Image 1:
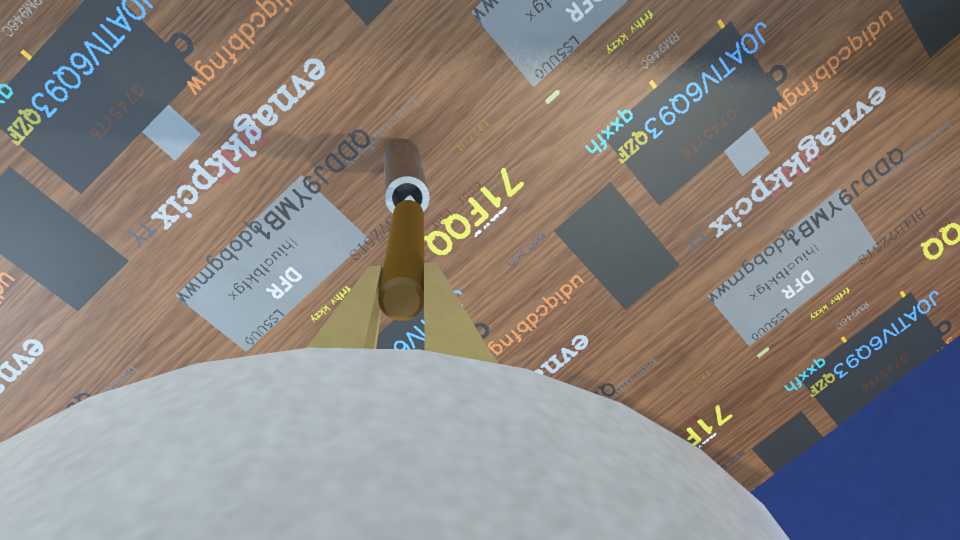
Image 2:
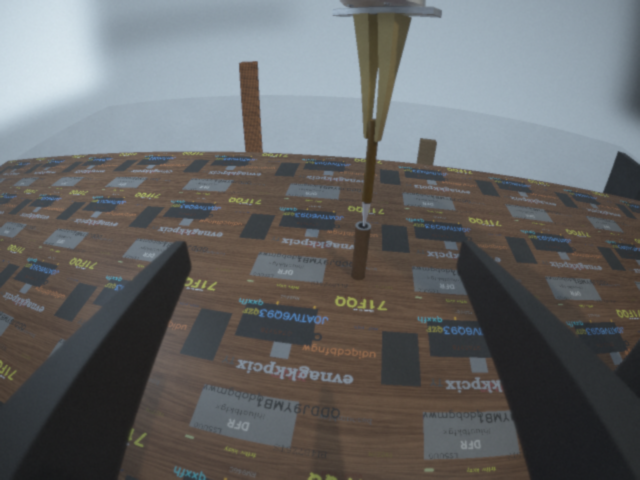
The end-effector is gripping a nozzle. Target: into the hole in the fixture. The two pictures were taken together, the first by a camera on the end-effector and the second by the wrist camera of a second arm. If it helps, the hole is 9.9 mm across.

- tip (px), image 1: (409, 197)
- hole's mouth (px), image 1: (407, 197)
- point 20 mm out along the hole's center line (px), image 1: (409, 216)
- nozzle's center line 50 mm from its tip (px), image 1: (406, 237)
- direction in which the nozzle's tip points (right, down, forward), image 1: [-0.08, -0.30, 0.95]
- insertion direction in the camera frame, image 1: [-0.13, -0.37, 0.92]
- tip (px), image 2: (364, 225)
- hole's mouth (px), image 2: (363, 225)
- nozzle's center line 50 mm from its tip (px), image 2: (369, 173)
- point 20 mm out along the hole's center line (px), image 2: (365, 206)
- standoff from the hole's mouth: 0 mm
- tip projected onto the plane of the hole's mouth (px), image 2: (363, 226)
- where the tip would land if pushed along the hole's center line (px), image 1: (409, 197)

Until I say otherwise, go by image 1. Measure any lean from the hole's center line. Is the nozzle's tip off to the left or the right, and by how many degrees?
The right, 3°

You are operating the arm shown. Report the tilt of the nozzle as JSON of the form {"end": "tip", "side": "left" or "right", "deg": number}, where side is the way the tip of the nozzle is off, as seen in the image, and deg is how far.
{"end": "tip", "side": "right", "deg": 3}

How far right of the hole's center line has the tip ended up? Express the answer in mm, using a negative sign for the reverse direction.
1

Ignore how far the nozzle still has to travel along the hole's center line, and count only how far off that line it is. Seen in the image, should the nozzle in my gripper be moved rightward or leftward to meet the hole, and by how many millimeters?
Leftward, 1 mm
